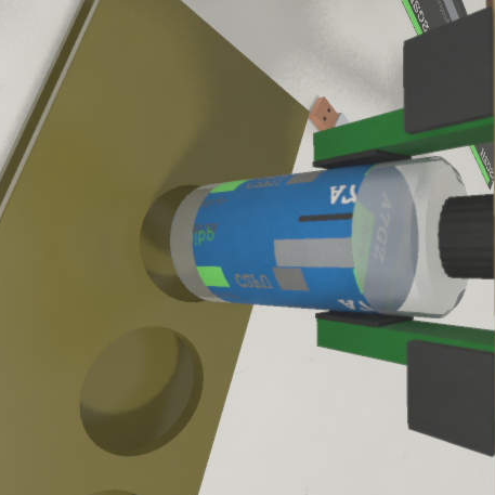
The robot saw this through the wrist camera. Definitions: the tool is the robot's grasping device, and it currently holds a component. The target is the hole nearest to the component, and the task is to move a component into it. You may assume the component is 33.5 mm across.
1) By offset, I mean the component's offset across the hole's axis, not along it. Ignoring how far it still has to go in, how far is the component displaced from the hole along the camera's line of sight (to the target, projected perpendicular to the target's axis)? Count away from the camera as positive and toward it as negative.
-1.0 mm

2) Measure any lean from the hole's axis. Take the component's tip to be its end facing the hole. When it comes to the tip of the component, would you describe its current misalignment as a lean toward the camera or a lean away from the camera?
Toward

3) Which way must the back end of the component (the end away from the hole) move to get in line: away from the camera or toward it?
Toward it

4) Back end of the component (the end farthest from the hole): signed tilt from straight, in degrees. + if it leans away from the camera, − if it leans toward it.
9°
